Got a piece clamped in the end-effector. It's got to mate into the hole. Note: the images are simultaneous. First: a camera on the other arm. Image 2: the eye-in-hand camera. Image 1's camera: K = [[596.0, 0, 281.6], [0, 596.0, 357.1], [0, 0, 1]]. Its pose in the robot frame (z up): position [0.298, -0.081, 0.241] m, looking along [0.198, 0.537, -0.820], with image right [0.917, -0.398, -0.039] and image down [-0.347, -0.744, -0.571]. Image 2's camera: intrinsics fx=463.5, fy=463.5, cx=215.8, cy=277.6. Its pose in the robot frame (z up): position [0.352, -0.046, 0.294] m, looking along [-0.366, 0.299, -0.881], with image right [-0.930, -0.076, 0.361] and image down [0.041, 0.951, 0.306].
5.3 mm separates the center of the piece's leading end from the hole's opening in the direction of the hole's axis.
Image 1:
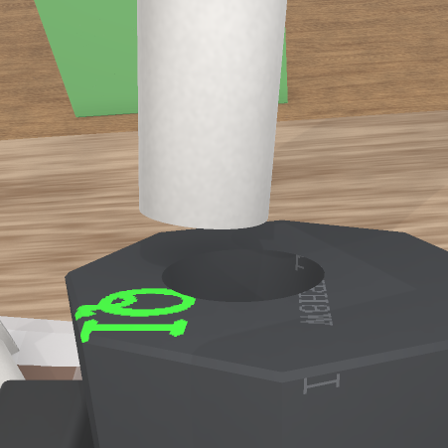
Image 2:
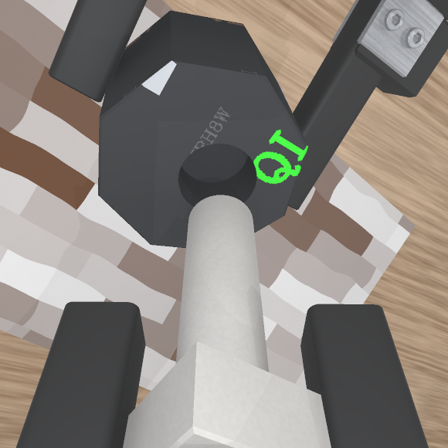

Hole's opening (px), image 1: [243, 272]
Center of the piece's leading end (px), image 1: [204, 212]
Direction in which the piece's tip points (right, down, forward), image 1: [-0.10, 0.89, 0.45]
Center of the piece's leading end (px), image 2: [220, 223]
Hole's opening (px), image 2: [217, 180]
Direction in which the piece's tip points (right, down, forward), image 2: [0.00, -0.64, 0.76]
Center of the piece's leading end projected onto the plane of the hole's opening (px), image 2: [218, 210]
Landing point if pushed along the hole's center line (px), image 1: [207, 254]
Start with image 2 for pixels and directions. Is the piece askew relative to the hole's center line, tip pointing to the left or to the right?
Right
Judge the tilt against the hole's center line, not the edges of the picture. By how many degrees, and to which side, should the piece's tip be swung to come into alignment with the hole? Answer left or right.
4 degrees, left
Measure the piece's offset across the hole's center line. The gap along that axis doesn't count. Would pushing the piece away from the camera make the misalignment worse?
Yes
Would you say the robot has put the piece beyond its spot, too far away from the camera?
Yes
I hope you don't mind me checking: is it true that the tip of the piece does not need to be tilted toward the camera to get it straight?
No
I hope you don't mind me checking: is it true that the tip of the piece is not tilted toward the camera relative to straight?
Yes
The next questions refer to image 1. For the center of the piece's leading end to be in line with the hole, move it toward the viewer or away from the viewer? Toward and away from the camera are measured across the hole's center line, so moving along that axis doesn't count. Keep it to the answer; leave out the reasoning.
Toward
